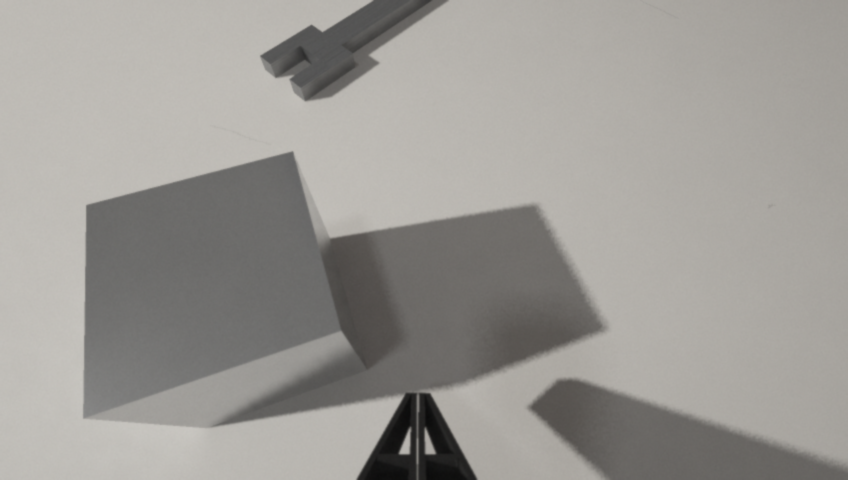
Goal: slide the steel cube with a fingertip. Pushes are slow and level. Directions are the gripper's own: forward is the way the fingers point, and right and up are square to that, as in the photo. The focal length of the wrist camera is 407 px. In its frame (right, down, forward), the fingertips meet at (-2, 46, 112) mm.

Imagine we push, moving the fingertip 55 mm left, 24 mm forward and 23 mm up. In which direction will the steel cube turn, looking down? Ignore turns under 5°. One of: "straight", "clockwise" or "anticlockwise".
anticlockwise
